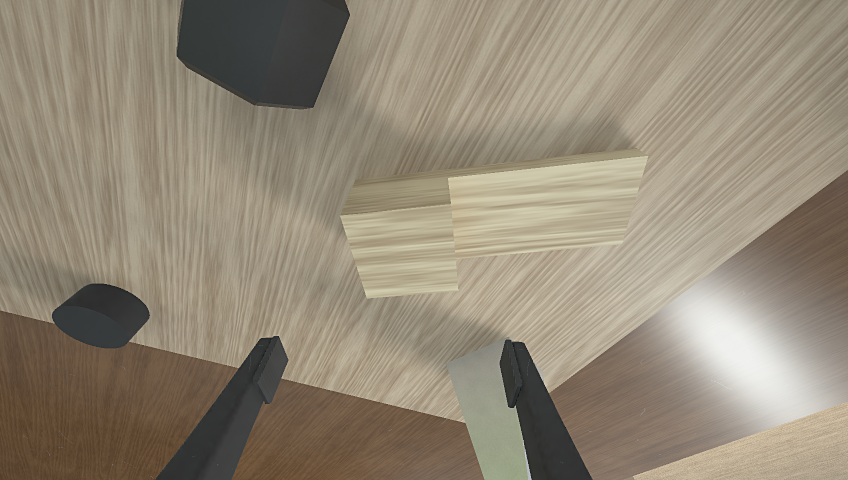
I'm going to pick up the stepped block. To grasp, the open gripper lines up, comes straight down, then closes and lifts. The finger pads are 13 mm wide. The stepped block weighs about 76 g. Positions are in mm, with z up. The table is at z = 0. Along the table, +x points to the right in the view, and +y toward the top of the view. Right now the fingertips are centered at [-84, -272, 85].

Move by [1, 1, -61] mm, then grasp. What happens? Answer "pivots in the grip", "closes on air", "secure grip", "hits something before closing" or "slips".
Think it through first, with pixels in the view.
Open fingertips: [332, 239] and [480, 241]
Their height above the table: 24 mm
Way in: clear.
The fingers overlap it by 11 mm from their tips.
Width at the pads: 48 mm
Once gripped, the pads press on it about 5° from head-on.
Weight: about 76 g
Center of mass: [454, 225], 25 mm horizontally from the middle of where it's gripped
The pads can hold that.
Answer: secure grip
